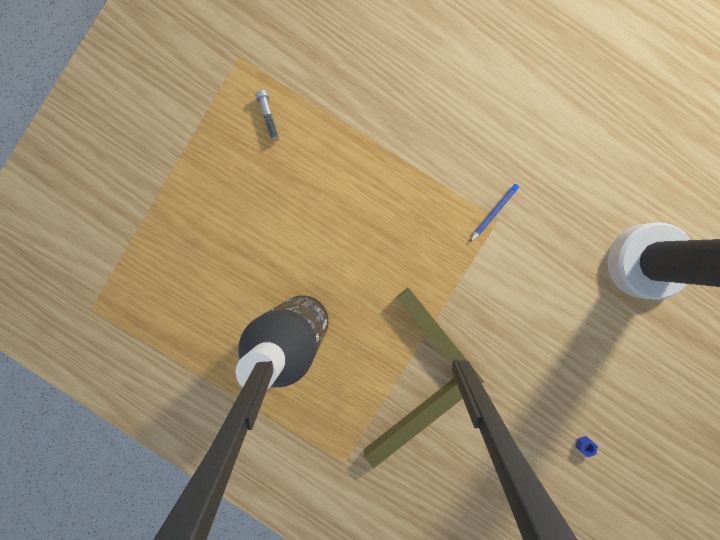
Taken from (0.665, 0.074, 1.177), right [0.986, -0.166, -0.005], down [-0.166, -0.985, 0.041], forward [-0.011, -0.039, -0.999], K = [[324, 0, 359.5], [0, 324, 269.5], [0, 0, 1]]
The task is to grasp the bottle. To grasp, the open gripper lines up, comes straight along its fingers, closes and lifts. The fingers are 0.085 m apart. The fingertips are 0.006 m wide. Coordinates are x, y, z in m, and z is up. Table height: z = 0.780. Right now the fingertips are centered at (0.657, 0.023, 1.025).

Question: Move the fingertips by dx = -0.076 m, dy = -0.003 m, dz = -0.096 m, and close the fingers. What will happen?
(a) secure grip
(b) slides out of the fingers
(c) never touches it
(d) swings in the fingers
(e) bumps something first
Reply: a

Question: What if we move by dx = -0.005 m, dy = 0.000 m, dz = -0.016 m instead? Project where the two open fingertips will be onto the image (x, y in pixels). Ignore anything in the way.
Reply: (272, 357) and (433, 355)

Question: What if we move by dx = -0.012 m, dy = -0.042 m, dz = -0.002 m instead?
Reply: (264, 451) and (439, 450)
